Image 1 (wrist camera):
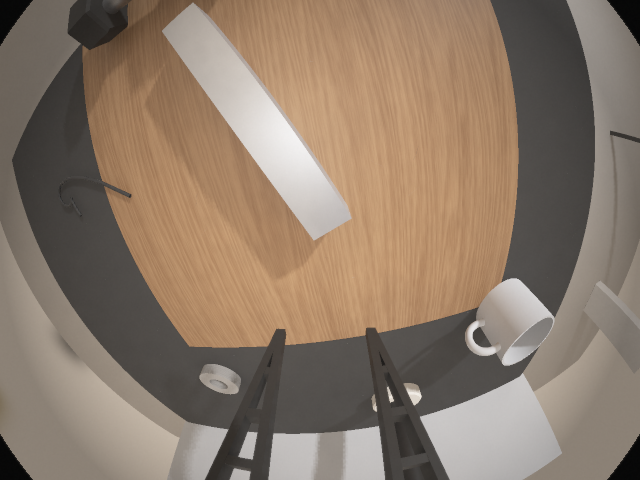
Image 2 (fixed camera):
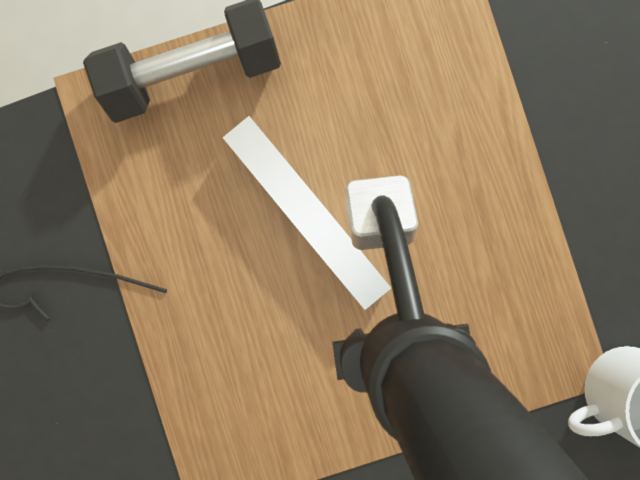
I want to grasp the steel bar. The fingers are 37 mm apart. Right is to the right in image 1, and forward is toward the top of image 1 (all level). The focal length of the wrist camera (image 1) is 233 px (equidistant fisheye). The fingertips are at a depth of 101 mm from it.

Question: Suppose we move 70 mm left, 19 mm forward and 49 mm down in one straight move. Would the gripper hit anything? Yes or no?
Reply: No

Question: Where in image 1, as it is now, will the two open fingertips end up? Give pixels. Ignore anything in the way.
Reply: [190, 246] and [240, 245]
